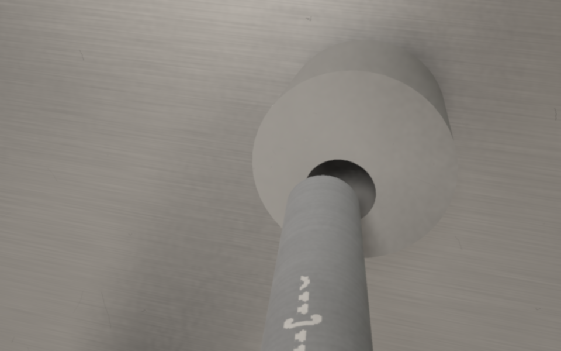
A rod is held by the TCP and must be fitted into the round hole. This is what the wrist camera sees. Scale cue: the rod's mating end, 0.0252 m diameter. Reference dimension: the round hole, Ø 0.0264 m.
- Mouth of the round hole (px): (339, 192)
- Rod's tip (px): (322, 208)
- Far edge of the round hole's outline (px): (331, 222)
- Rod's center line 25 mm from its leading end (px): (321, 247)
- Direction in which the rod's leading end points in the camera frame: [0.09, -0.42, 0.90]
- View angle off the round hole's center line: 27°
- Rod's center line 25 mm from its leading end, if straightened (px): (311, 247)
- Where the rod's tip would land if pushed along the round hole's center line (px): (327, 191)

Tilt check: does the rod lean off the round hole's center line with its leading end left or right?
Left

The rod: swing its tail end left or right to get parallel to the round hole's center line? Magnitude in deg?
7° left

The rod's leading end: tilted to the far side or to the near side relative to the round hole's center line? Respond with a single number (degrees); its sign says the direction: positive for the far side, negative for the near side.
1

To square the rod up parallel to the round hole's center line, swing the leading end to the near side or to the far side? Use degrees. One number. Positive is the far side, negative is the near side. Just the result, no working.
-1
